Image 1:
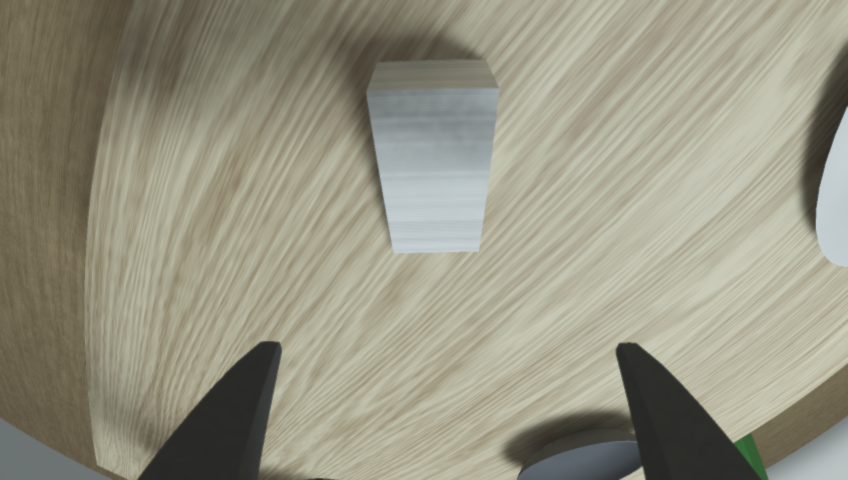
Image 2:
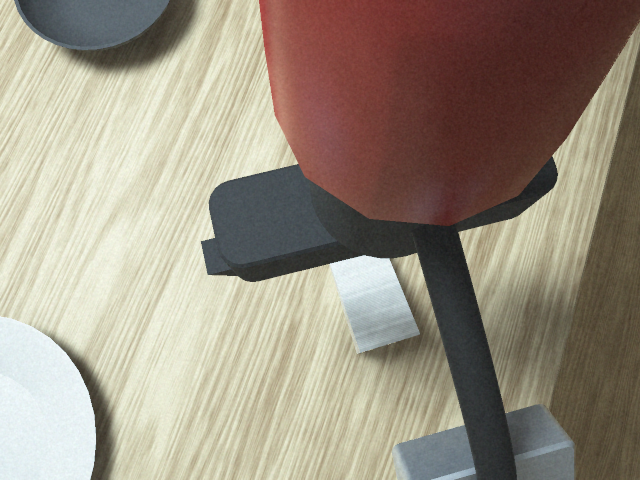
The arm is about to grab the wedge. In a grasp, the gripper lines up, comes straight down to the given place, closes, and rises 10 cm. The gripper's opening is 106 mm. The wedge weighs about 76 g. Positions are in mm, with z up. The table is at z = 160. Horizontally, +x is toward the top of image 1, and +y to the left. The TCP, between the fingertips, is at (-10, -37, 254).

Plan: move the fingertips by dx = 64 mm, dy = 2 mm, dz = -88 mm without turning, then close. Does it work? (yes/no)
no

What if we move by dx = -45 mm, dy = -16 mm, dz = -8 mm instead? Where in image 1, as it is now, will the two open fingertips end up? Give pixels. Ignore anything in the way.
(351, 399) and (611, 394)

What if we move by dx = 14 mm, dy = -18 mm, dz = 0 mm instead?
(329, 318) and (678, 315)
